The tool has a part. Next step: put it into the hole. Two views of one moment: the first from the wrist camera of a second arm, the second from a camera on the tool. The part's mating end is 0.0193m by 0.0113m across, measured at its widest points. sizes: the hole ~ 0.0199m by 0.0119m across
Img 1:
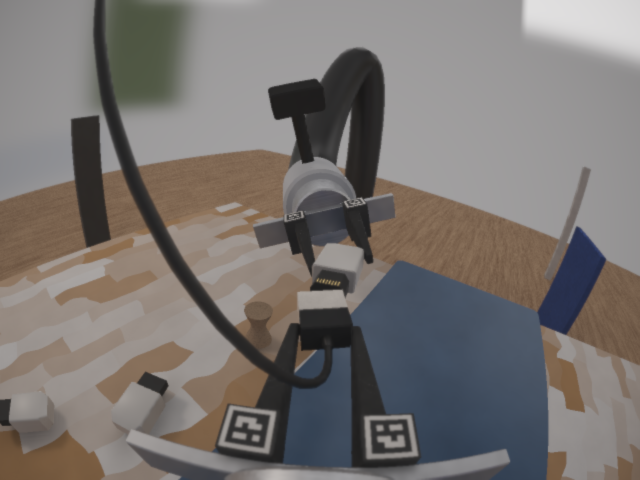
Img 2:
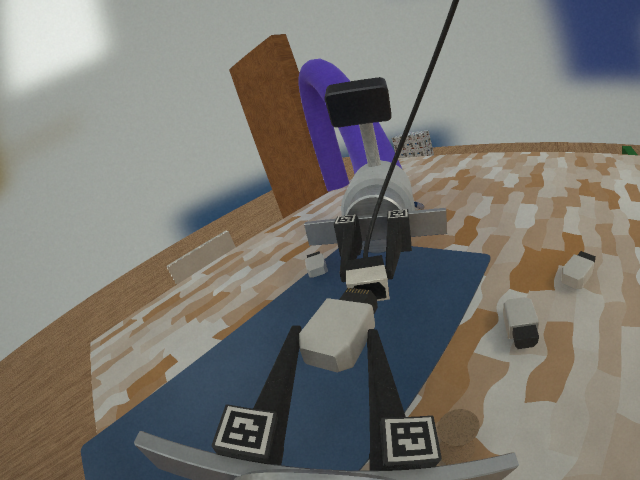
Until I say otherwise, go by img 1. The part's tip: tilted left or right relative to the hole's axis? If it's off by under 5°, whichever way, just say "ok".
left
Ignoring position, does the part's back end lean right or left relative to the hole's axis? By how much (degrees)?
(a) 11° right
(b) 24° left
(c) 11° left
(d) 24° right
d
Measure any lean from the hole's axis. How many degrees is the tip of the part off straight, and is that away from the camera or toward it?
4°, toward the camera
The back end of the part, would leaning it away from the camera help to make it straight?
No
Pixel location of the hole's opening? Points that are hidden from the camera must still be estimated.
(319, 302)
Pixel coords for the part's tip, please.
(326, 292)
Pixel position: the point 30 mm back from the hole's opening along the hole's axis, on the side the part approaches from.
(313, 272)
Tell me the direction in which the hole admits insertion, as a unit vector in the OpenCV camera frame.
[0.12, 0.44, -0.89]
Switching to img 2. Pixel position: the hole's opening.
(368, 292)
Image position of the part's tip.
(360, 297)
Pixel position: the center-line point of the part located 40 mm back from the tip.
(327, 348)
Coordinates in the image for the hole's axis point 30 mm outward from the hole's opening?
(371, 327)
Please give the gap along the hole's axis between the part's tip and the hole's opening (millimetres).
5.8 mm
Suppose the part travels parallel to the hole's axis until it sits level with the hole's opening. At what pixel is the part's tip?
(360, 291)
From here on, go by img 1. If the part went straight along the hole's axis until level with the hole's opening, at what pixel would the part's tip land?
(328, 299)
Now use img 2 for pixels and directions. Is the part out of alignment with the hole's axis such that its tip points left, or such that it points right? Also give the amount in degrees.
right, 24°
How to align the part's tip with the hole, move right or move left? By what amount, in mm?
right, 4.6 mm
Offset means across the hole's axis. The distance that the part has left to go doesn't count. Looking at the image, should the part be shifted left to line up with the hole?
No
